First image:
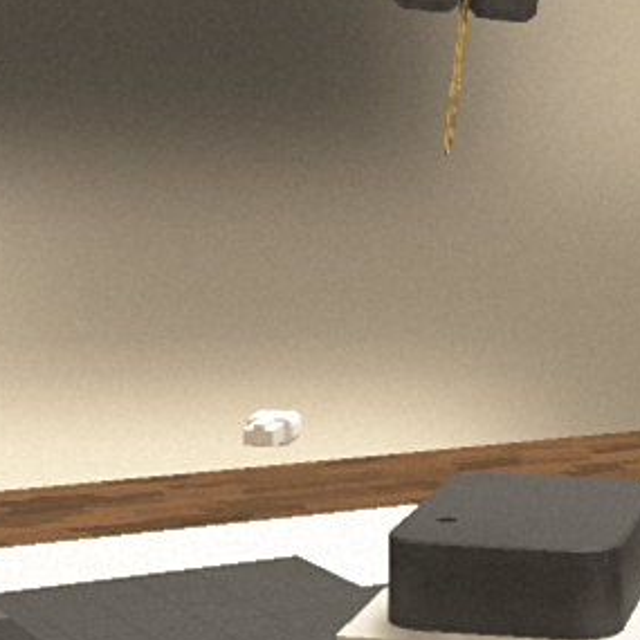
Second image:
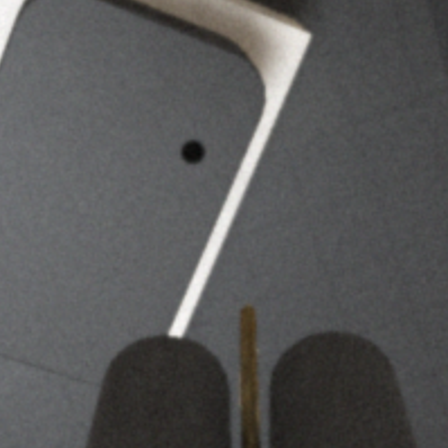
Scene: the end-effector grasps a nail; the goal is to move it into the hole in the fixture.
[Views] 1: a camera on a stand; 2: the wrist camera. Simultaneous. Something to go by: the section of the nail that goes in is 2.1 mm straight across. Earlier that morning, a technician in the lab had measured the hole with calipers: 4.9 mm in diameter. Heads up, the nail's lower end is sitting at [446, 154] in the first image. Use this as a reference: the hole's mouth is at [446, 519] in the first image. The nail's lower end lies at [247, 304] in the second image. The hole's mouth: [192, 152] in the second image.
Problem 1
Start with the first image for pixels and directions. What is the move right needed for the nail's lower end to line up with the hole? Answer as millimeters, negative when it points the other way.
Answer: 0
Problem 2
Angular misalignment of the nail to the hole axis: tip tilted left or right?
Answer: left
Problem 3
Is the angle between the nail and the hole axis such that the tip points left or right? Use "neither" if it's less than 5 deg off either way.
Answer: left
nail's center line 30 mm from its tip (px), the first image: [462, 23]
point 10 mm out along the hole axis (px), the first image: [446, 476]
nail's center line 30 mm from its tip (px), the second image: [249, 405]
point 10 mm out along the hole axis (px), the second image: [197, 165]
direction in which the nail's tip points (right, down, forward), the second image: [-0.01, -0.26, 0.97]
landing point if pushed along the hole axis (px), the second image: [193, 148]
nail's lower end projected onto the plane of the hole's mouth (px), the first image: [446, 520]
